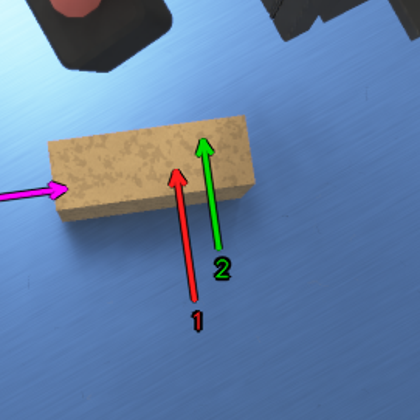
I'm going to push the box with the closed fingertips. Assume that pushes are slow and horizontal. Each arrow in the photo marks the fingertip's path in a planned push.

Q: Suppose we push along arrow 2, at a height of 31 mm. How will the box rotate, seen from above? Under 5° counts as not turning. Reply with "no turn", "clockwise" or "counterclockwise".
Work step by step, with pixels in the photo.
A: The push goes from (218, 248) to (203, 141).
In the photo, it goes mostly up.
The center of mass is at (148, 171). Projected to the push's height, it's at (149, 167).
The push's line passes right of the center of mass.
Pushing up, right of the center of mass, turns it counterclockwise.
Answer: counterclockwise
